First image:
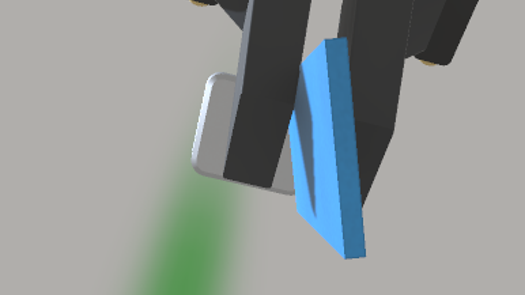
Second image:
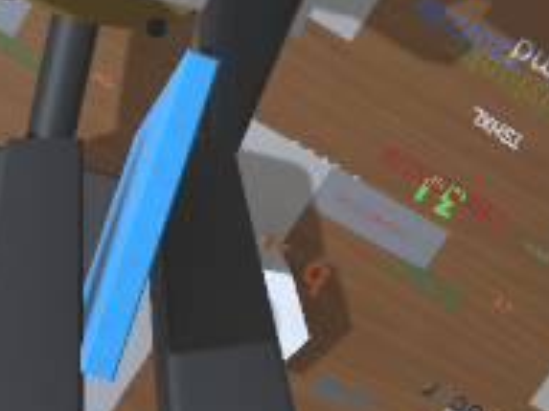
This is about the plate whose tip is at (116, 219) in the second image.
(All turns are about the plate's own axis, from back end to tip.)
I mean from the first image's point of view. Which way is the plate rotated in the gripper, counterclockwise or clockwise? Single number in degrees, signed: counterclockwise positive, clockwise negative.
19
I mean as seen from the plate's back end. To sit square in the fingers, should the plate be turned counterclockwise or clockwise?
Counterclockwise
